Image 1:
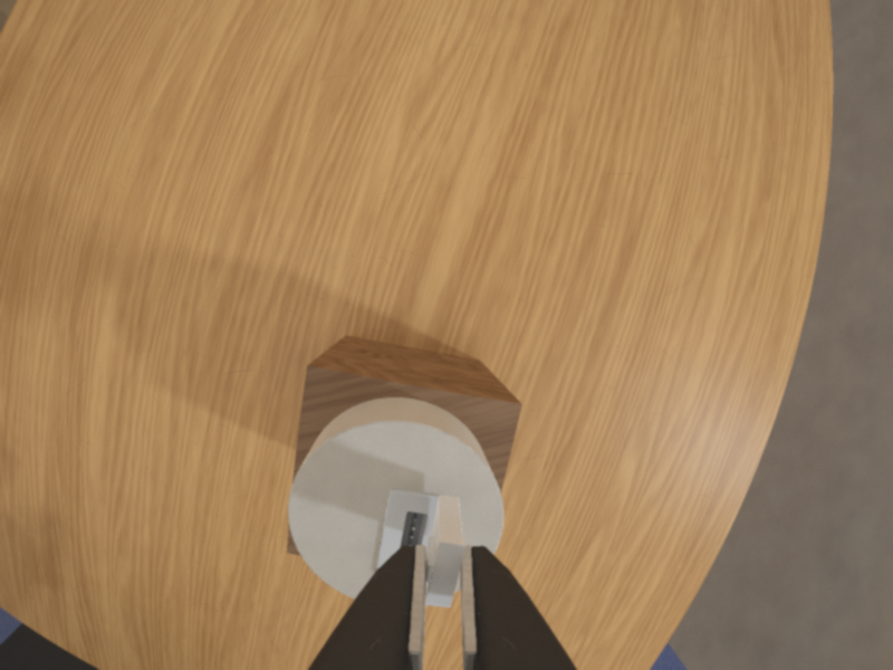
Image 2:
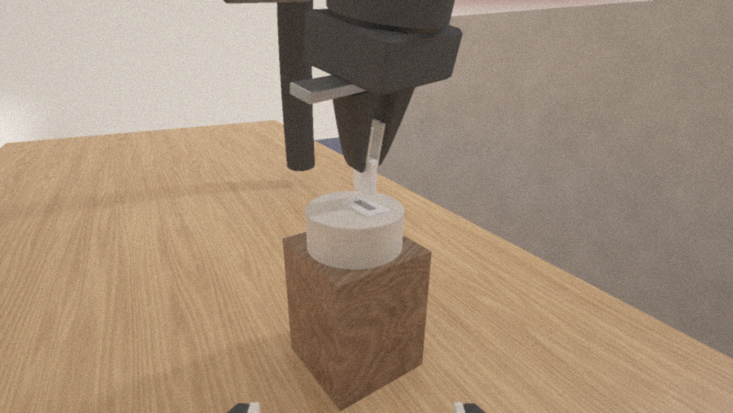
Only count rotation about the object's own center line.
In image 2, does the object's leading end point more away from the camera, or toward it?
Away
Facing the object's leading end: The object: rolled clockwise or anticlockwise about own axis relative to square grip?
Anticlockwise
